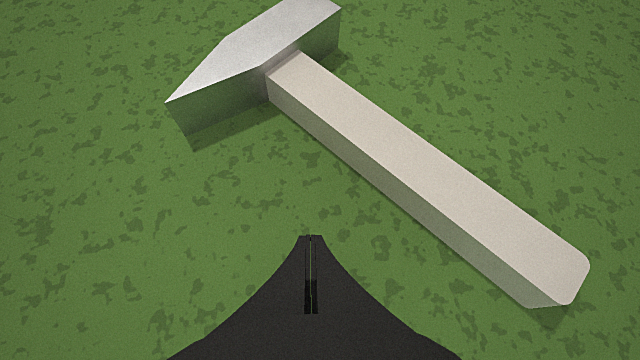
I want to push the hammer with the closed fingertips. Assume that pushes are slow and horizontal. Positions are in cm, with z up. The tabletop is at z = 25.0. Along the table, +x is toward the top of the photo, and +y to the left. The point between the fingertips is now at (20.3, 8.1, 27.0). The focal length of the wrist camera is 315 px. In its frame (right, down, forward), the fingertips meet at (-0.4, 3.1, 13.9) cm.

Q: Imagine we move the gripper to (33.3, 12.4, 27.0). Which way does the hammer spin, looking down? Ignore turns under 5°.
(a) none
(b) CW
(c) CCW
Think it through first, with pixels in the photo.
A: The push goes from (310, 250) to (243, 39).
In the photo, it goes mostly up.
The center of mass is at (281, 63). Projected to the push's height, it's at (280, 57).
The push's line passes left of the center of mass.
Pushing up, left of the center of mass, turns it clockwise.
Answer: b

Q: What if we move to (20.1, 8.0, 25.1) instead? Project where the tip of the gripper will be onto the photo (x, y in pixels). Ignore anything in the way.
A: (312, 263)
